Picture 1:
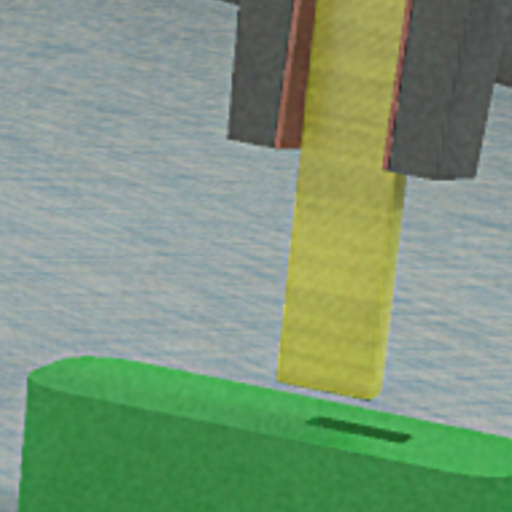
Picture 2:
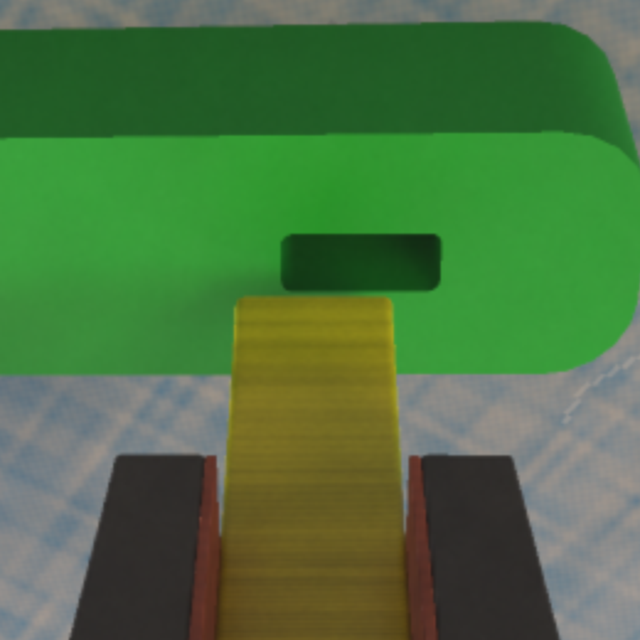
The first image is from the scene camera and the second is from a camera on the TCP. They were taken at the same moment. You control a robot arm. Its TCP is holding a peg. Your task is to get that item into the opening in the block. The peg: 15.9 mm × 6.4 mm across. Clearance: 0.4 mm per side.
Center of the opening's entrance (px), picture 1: (359, 429)
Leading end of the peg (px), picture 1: (328, 388)
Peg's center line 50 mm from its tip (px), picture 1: (364, 69)
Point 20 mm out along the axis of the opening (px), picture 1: (373, 306)
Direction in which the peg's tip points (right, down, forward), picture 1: [-0.16, 0.93, 0.32]
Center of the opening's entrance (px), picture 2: (360, 263)
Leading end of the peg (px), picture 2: (313, 320)
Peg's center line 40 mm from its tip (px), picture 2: (312, 586)
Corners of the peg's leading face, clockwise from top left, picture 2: (235, 294), (392, 294), (390, 345), (237, 345)
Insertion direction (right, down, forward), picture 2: [0.07, -0.61, 0.79]
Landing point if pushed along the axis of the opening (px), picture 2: (313, 287)
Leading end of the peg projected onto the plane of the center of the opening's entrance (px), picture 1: (324, 427)

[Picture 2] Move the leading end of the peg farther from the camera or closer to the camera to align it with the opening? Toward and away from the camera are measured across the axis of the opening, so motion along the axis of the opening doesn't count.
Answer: Closer

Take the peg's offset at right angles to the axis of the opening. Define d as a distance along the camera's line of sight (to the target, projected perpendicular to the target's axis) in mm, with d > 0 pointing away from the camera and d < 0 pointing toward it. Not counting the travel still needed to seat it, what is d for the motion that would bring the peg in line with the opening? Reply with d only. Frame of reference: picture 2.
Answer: -3

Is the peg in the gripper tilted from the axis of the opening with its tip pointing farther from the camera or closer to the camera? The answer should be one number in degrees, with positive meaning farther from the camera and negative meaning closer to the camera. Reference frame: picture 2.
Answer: 0

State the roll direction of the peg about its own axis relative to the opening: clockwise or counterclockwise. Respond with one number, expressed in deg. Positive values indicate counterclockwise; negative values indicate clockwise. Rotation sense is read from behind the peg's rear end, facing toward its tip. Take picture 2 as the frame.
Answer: 0
